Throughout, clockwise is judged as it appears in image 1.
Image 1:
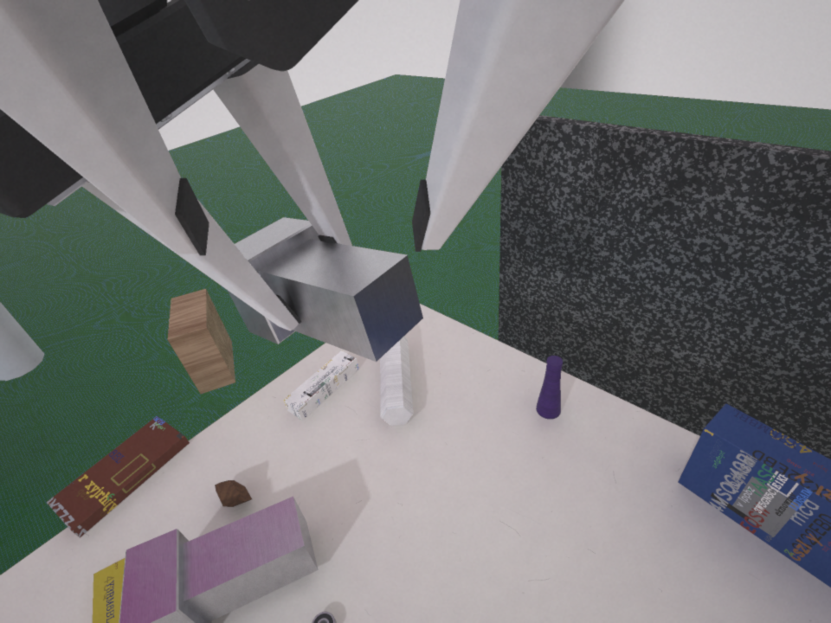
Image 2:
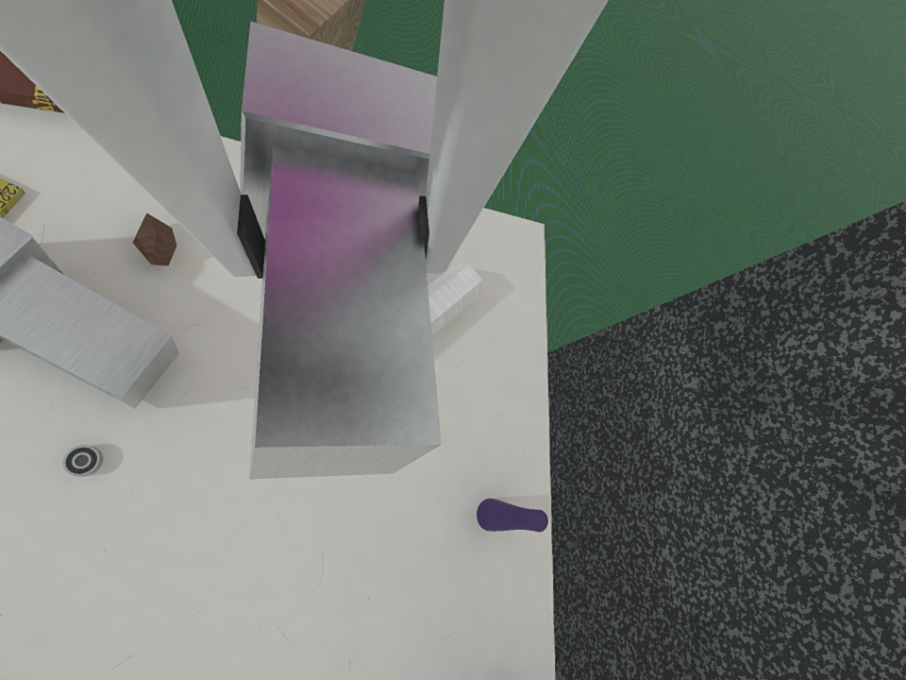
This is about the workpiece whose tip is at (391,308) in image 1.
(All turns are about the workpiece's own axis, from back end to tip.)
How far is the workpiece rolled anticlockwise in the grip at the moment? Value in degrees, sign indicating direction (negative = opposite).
-15
